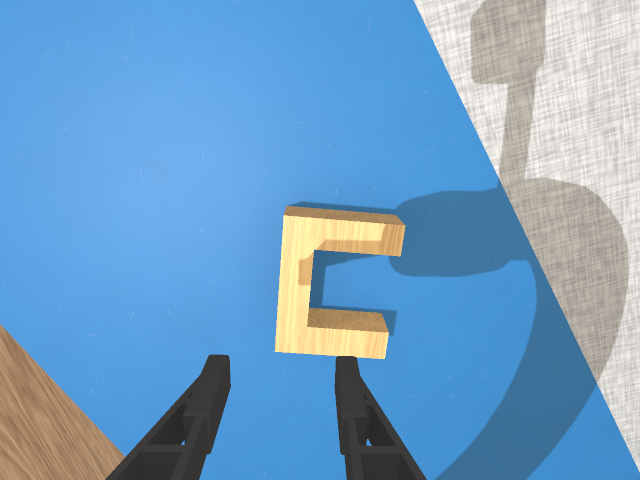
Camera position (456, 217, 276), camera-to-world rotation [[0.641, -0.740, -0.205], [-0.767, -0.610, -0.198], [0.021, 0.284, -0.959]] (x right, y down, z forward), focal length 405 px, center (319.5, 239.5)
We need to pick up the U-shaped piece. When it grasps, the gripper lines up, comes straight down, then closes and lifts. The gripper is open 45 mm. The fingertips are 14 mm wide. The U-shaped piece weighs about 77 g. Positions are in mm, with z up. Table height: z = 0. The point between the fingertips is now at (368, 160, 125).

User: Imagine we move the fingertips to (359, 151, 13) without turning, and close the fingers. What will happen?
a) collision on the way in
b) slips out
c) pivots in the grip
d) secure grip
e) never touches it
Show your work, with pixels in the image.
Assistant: Open fingertips: (262, 292) and (326, 293)
Their height above the table: 13 mm
Way in: clear.
The fingers overlap it by 17 mm from their tips.
Width at the pads: 21 mm
Once gripped, the pads press on it head-on.
Weight: about 77 g
Center of mass: (325, 282), 23 mm horizontally from the middle of where it's gripped
The pads can hold that.
Answer: d
